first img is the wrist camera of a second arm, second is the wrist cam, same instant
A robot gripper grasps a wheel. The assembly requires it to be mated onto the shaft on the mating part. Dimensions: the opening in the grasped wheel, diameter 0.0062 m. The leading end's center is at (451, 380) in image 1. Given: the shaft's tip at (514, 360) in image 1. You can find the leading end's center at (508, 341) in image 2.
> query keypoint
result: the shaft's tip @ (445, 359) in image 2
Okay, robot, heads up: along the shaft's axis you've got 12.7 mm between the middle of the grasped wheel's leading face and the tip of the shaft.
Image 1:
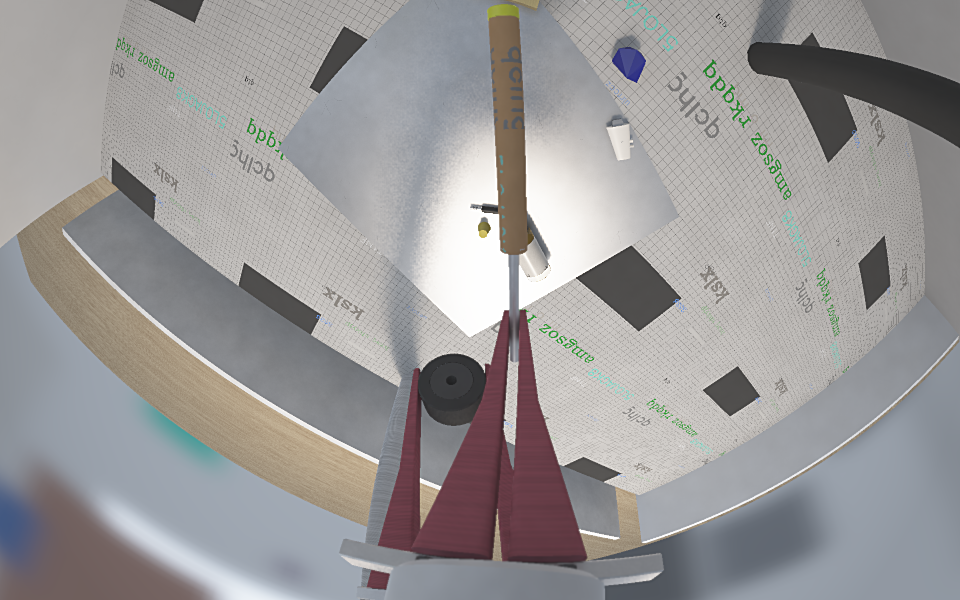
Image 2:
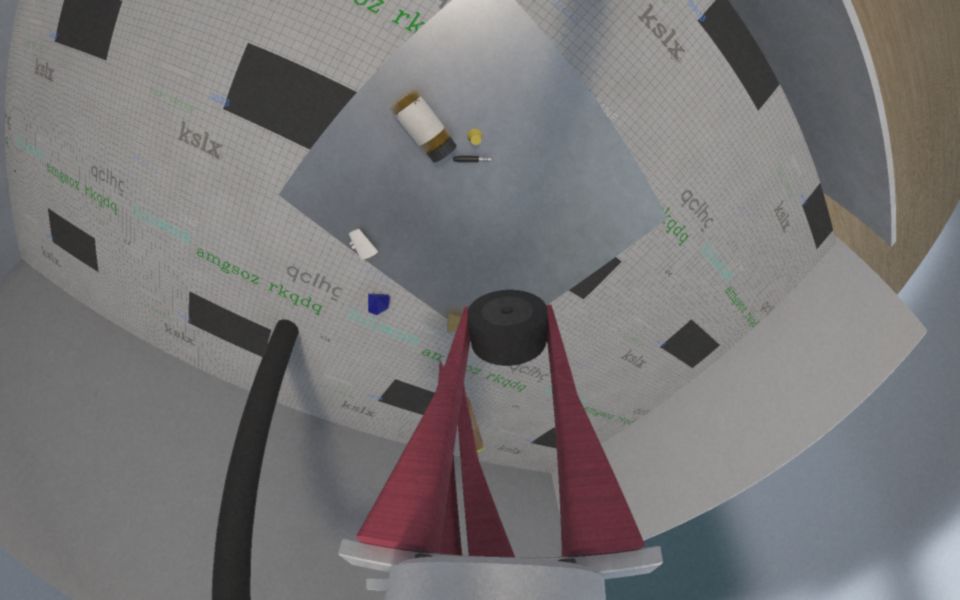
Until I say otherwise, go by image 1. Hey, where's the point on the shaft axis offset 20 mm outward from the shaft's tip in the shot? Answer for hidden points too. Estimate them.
(514, 389)
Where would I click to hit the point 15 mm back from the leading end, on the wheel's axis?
(454, 393)
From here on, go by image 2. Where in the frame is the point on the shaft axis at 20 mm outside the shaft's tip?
(438, 339)
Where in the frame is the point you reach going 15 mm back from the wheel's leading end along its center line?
(507, 317)
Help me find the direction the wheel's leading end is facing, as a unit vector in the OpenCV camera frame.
[0.09, 0.84, 0.53]
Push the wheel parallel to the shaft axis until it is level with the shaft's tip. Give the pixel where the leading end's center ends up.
(509, 354)
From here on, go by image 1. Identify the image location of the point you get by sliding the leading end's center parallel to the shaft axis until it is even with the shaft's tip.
(449, 362)
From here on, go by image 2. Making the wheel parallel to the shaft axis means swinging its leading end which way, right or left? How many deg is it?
right, 3 deg
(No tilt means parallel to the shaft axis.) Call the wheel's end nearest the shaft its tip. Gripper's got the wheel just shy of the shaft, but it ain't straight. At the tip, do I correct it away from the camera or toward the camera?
Away
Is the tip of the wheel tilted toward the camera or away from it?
toward
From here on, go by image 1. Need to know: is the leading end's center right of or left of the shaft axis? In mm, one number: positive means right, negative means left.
-34.6
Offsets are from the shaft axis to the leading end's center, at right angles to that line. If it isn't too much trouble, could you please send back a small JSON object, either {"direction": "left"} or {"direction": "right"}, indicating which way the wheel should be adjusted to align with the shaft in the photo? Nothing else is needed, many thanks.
{"direction": "right"}
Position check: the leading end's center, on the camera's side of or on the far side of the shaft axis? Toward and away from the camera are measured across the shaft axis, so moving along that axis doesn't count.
far side
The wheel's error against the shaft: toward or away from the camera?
Away
